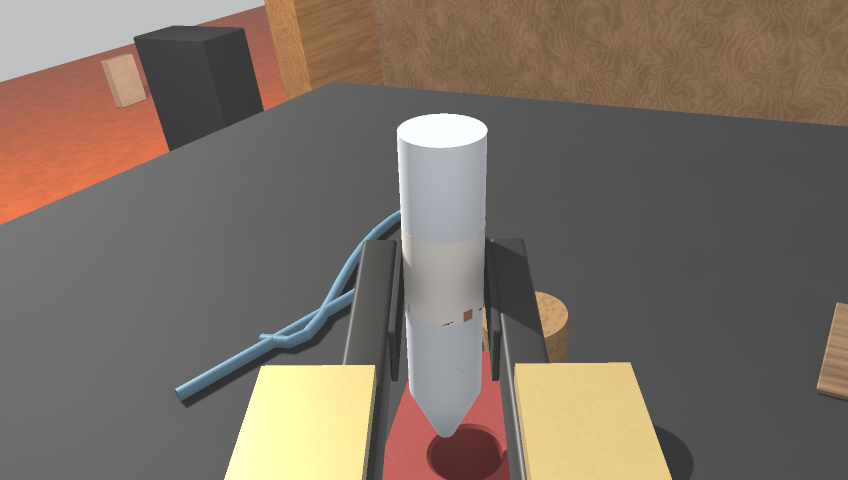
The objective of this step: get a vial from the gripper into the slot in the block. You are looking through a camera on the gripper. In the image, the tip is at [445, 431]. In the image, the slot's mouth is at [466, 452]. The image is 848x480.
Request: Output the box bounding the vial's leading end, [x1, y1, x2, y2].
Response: [437, 424, 454, 437]

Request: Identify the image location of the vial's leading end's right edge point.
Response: [454, 430]

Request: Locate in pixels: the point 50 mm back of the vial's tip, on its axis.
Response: [443, 257]

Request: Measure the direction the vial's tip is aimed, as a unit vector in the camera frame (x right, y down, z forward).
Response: [0.02, 0.85, 0.52]

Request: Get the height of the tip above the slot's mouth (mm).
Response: 1.5 mm

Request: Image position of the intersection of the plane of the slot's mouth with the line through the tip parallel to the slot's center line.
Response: [446, 435]

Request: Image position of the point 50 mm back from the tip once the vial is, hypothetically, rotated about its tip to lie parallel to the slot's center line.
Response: [419, 253]

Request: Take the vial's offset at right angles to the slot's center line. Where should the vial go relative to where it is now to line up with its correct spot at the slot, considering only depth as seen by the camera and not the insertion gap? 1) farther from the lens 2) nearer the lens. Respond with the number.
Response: 2

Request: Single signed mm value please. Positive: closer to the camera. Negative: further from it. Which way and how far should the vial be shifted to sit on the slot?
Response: 6.2

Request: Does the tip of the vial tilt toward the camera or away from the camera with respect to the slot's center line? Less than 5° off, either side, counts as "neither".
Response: neither
